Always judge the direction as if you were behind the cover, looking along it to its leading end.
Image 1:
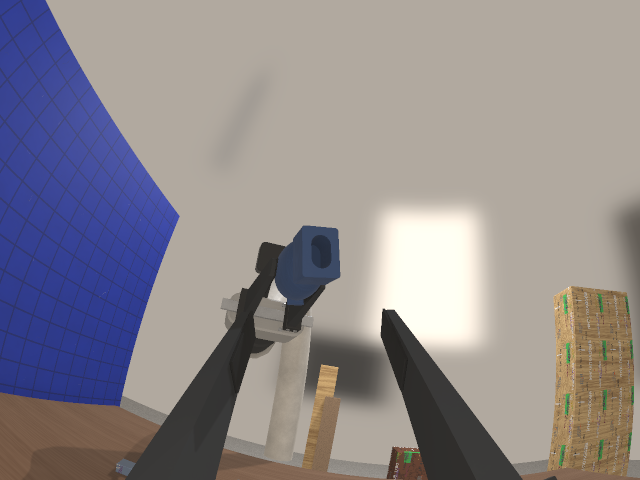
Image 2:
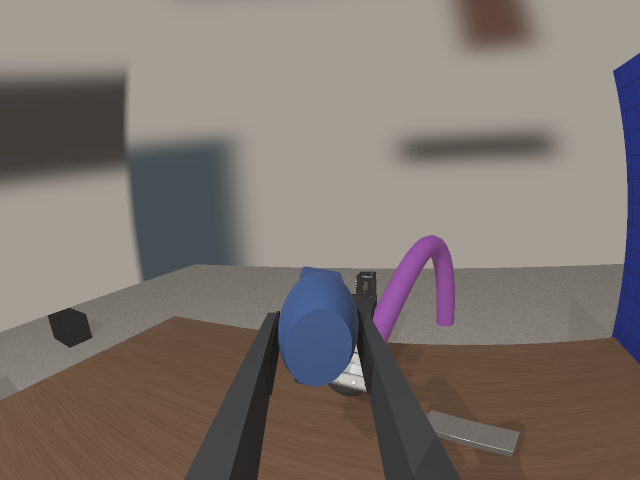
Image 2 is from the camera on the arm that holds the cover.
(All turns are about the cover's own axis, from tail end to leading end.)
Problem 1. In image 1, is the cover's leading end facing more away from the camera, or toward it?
Toward
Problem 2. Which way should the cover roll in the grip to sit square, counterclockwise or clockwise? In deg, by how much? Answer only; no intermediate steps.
Counterclockwise, 10 deg
